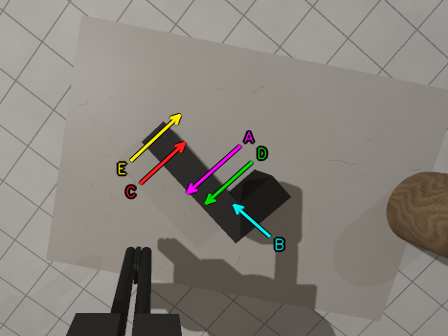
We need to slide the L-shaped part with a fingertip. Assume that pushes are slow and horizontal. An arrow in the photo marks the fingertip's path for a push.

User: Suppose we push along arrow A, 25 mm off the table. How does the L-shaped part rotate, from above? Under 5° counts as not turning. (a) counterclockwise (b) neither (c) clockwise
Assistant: a
